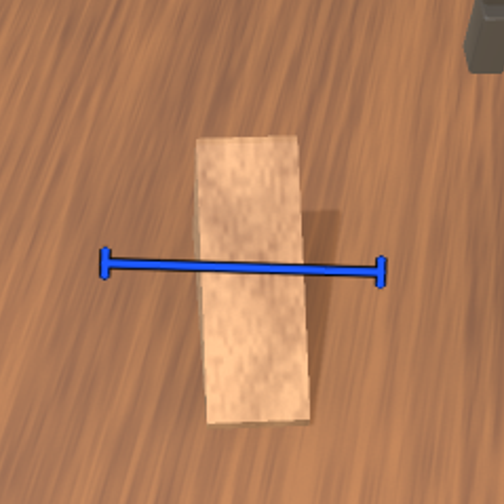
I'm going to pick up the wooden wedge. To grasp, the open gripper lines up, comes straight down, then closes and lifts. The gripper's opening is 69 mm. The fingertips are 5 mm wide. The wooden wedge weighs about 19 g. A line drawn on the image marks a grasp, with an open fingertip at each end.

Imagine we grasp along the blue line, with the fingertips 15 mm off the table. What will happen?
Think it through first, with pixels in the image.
Open fingertips: [105, 263] and [380, 272]
Way in: clear.
The fingers overlap it by 13 mm from their tips.
Width at the pads: 24 mm
Once gripped, the pads press on it head-on.
Weight: about 19 g
Center of mass: [248, 267], 2 mm horizontally from the middle of where it's gripped
The pads can hold that.
Answer: It's held firmly, and lifts cleanly.
